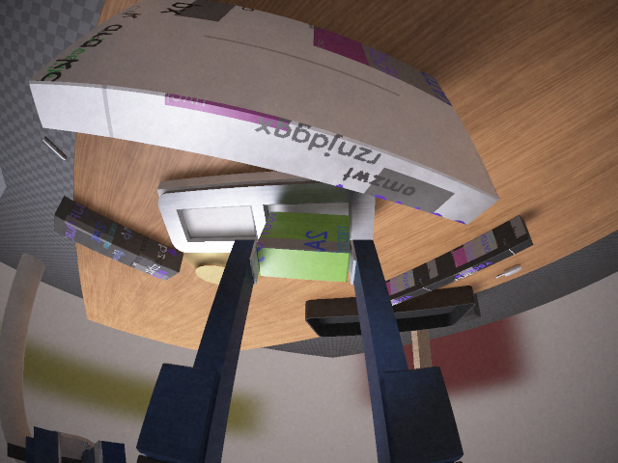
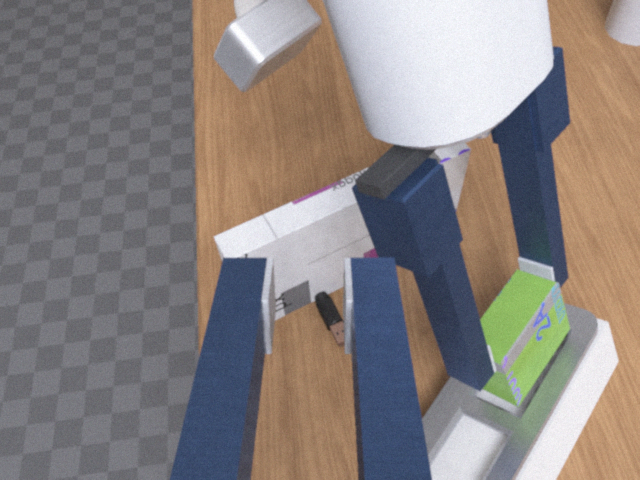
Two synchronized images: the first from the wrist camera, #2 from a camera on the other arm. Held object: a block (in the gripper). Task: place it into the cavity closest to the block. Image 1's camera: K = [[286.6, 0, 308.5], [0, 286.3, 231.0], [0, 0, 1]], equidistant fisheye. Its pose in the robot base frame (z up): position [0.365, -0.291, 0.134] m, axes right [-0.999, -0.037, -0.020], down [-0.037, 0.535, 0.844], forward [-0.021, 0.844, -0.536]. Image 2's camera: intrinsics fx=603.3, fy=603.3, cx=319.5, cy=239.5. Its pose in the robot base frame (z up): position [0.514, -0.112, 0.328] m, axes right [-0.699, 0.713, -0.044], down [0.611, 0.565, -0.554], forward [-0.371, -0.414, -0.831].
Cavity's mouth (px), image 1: [308, 221]
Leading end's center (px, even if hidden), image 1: [309, 227]
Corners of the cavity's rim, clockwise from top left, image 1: [266, 207], [349, 204], [348, 236], [271, 238]
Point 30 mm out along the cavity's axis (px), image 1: [305, 249]
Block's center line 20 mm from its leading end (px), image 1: [306, 244]
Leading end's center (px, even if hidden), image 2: [525, 358]
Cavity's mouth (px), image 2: [520, 362]
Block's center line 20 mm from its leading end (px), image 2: [517, 336]
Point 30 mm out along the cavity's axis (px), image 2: [512, 327]
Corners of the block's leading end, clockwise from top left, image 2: [531, 316], [568, 330], [518, 406], [481, 387]
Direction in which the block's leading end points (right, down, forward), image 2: [0.40, 0.67, 0.62]
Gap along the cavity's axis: 3.2 mm
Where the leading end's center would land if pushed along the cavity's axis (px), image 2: [525, 362]
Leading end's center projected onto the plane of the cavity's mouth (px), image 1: [309, 224]
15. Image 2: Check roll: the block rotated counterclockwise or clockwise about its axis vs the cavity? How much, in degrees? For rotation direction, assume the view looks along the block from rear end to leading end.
3.7 deg clockwise
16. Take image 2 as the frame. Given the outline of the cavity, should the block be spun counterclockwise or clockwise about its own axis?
Counterclockwise
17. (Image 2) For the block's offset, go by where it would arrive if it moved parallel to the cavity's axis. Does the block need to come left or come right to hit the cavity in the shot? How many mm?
Left, 2.4 mm
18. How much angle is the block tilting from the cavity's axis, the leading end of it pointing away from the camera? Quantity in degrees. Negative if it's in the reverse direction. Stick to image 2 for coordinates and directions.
+1.5
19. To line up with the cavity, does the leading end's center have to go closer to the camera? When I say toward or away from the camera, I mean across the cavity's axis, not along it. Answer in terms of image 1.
Yes
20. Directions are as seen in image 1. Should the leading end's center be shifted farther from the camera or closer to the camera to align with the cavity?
Closer
